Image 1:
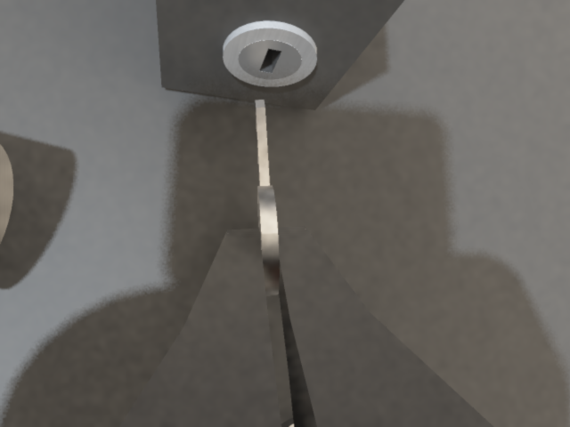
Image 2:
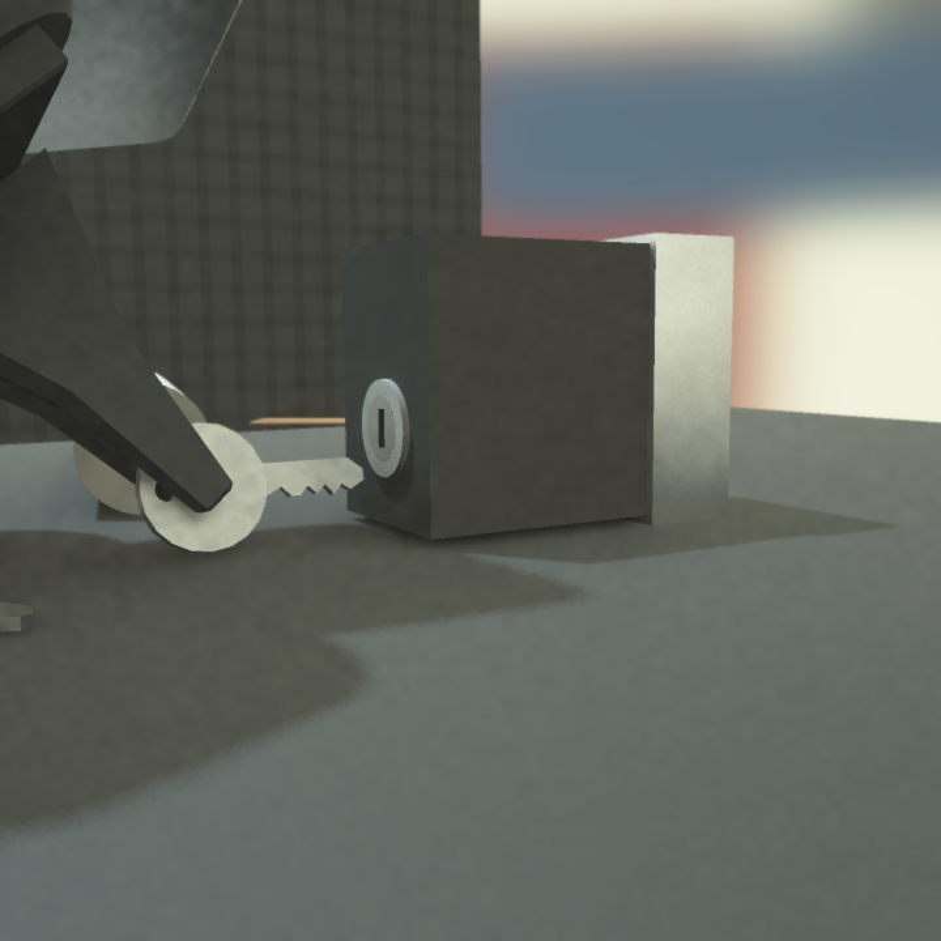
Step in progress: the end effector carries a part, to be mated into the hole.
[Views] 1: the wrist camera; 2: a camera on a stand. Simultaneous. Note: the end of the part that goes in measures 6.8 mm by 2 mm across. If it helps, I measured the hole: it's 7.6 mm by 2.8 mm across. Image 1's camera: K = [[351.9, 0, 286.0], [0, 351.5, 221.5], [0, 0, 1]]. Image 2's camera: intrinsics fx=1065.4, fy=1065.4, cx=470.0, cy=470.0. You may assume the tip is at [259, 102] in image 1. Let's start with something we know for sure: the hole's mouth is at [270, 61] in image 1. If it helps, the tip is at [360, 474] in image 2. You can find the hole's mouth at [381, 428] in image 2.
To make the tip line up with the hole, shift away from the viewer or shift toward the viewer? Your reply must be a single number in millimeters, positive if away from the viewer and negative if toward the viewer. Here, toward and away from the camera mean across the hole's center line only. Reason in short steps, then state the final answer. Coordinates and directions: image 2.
Image 2: tip at [360, 474], hole at [381, 428]
Image 1: tip at [259, 102], hole at [270, 61]
Let g be the gap along the axis, d the offset away from image 2's camera, and s the offset downward in image 2
s ≈ 8.5 mm
In image 2 it looks 4.4 mm out along the axis: 0.91 g + 0.41 d - 0.01 s = 4.4
In image 1 it looks -2.4 mm across the axis (right is positive): -0.99 d - 0.14 s = -2.4
Solving: g = 4.4 mm, d = 1.2 mm
Answer: -1.2

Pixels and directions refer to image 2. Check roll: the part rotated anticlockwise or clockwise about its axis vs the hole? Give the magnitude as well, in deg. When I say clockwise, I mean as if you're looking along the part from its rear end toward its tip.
anticlockwise, 12°

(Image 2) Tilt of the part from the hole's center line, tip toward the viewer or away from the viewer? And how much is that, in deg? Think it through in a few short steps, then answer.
Tip at [360, 474]
30 mm back along its center line: [208, 487]
If it were straight, that would be at [205, 486]
The difference has a component of 2.7 px toward the viewer
At about 1.52 px/mm, that's 2.7 / 1.52 = 1.8 mm
Its rear end leans asin(1.8 / 30) = 3° that way, so its tip points away from the viewer
Answer: away, 3°
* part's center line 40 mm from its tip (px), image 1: [269, 283]
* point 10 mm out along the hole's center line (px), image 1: [270, 107]
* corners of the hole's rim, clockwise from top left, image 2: [378, 408], [384, 409], [384, 448], [378, 447]
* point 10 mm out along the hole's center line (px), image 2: [332, 431]
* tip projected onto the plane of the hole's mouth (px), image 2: [382, 472]
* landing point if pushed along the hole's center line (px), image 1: [259, 83]

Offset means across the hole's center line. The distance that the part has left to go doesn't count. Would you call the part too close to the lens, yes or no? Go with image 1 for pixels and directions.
No

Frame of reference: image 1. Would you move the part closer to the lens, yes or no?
Yes
